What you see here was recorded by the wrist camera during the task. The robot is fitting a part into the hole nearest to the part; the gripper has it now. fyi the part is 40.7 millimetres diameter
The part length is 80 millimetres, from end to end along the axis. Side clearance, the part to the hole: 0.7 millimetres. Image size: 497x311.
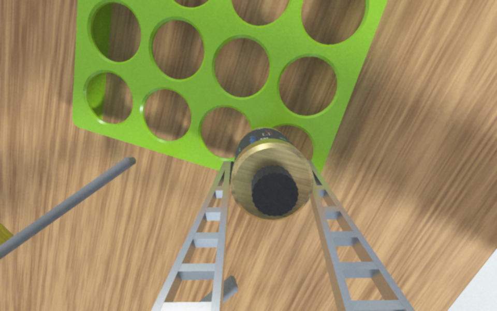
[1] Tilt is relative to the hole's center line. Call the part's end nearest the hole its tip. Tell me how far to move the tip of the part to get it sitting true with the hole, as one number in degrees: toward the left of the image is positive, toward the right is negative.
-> -8.2°
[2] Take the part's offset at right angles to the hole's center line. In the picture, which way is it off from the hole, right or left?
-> left
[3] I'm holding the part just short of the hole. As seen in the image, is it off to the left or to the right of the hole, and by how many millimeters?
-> To the left, 17.3 mm
